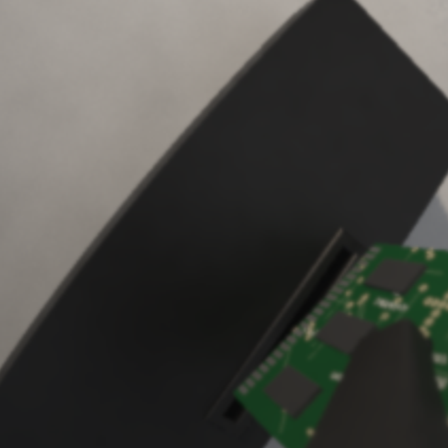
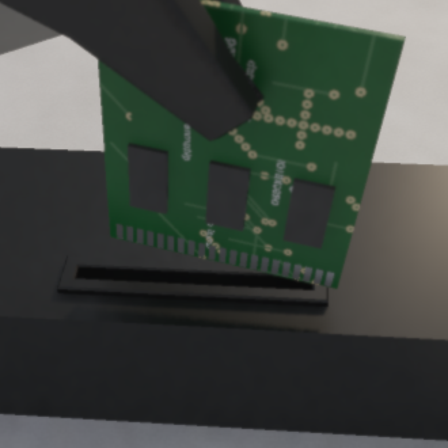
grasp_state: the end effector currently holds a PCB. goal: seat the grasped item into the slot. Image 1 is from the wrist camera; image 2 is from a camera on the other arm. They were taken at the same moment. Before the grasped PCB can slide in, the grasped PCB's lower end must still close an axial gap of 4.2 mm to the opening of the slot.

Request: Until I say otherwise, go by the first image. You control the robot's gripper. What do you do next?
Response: Tilt the PCB's rear end 3° left and 2° toward the bottom of the picture, pivoting on its leading end. Turn it 11° counterclockwise, as seen from its rear end. Move the PCB 2.9 mm left and 4.7 mm toward the bottom of the picture. Then push it straight in.
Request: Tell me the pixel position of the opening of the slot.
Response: (289, 336)
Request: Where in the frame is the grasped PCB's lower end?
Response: (309, 319)
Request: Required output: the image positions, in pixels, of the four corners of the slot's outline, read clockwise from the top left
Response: (344, 246), (355, 255), (236, 423), (223, 416)
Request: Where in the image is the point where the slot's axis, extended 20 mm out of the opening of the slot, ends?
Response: (329, 367)
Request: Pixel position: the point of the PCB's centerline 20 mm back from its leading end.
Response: (359, 341)
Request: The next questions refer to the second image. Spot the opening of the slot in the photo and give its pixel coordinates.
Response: (193, 277)
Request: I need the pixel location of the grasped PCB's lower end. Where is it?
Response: (222, 260)
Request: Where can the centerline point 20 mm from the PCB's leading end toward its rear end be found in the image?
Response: (230, 175)
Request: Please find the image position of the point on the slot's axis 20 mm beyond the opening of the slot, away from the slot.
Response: (190, 194)
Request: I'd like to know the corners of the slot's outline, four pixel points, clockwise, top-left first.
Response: (77, 265), (313, 276), (313, 289), (74, 277)
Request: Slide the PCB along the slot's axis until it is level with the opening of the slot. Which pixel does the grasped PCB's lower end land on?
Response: (222, 276)
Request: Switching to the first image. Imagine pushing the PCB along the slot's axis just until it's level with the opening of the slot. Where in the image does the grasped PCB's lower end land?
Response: (302, 314)
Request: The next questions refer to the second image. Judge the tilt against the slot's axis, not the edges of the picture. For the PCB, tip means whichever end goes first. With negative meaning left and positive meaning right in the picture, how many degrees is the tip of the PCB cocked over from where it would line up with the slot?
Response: -4°
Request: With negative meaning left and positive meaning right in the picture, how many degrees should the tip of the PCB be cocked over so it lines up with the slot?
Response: 4°
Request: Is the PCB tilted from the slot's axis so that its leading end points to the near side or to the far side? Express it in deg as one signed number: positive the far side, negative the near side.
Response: 1
